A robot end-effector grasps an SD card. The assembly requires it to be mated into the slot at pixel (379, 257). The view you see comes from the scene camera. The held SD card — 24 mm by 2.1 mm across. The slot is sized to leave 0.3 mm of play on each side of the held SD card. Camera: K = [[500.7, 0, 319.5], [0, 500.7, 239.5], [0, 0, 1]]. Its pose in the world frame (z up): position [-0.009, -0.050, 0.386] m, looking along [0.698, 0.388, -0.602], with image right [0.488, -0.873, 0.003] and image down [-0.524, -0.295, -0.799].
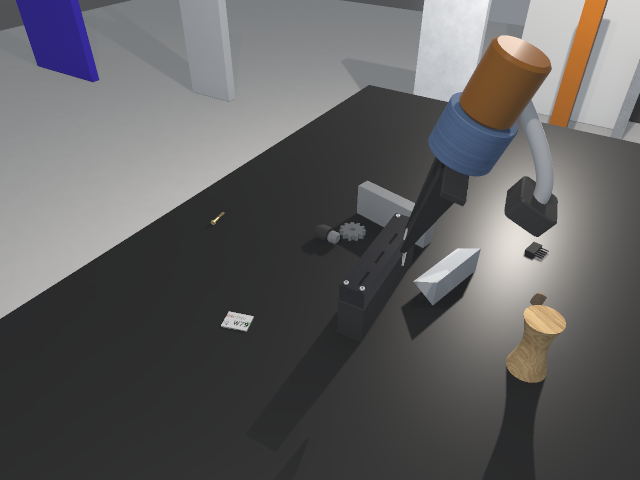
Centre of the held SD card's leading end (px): (404, 259)
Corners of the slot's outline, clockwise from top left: (382, 250), (384, 251), (376, 263), (374, 262)
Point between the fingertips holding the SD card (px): (404, 241)
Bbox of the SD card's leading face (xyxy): [401, 253, 406, 265]
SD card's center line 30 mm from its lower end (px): (405, 235)
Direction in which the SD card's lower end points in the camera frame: [0.03, 0.86, 0.51]
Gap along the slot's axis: 19.9 mm
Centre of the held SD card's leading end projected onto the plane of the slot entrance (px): (402, 273)
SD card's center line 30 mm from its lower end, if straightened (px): (407, 237)
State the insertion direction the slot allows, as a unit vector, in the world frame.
[0.00, 0.00, -1.00]
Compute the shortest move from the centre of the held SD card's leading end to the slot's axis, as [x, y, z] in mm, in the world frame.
[14.8, 33.3, 0.0]
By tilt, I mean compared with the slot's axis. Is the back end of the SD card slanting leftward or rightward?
It slants leftward.
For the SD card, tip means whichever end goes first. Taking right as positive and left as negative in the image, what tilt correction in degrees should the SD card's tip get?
-3°
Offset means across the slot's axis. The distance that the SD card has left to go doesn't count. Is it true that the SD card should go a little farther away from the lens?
Yes
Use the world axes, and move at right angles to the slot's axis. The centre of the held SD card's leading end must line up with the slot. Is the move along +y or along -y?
+y
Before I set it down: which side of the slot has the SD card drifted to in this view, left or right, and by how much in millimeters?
Right, 26.9 millimeters
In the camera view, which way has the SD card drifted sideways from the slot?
To the right
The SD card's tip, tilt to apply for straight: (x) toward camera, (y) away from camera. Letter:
y
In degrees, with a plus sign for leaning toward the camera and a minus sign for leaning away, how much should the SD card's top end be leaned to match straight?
+6°
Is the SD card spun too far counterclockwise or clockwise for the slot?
Counterclockwise
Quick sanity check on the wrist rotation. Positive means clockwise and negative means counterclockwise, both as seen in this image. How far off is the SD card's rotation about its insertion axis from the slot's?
-14°
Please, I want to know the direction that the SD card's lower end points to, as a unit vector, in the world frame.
[-0.08, -0.09, -0.99]
